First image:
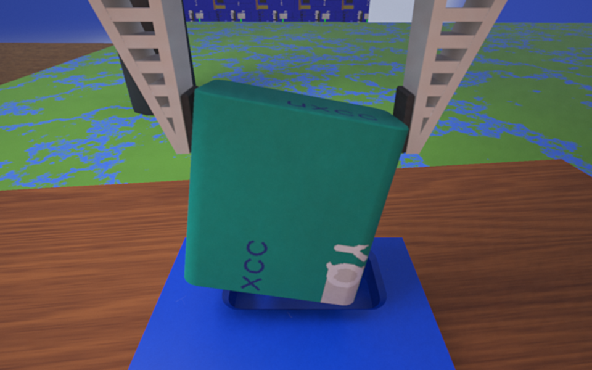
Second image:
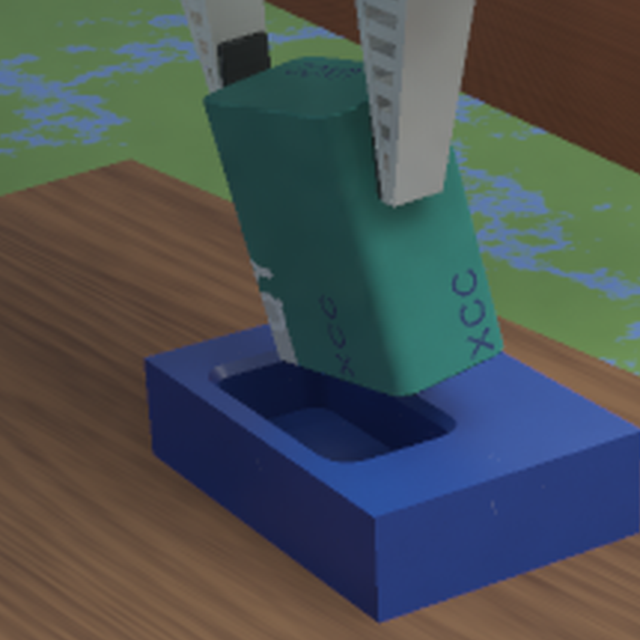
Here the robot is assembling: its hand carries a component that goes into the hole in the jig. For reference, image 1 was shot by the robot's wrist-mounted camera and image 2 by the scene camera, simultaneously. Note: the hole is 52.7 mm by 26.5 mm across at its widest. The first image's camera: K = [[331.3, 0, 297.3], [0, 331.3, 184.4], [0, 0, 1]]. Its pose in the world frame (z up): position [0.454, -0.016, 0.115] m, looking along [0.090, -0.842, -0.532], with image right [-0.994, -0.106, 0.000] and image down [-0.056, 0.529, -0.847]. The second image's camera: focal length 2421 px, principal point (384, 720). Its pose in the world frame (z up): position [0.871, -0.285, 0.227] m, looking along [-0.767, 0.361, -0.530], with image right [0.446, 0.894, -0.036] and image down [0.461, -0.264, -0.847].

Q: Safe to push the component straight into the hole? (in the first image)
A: Not yet. Tilt the component's tail end 11° left and 8° to the near side, pivoting on its bottom. Shift the component 10.7 mm right and 7.7 mm to the far side. Then slide it straight in.
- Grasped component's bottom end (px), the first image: (272, 268)
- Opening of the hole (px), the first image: (303, 274)
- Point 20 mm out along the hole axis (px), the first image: (304, 232)
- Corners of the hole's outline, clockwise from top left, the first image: (237, 249), (369, 249), (383, 304), (225, 304)
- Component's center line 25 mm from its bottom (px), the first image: (285, 201)
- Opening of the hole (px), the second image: (329, 399)
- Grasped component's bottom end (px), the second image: (388, 353)
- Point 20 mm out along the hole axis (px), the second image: (324, 306)
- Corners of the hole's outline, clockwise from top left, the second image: (208, 372), (317, 341), (456, 427), (342, 462)
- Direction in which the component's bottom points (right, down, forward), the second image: [0.26, 0.85, 0.45]
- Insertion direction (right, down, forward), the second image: [0.04, 0.85, 0.53]
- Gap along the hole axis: 11.4 mm
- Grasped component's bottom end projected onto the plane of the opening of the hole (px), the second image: (390, 406)
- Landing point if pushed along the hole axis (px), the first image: (274, 292)
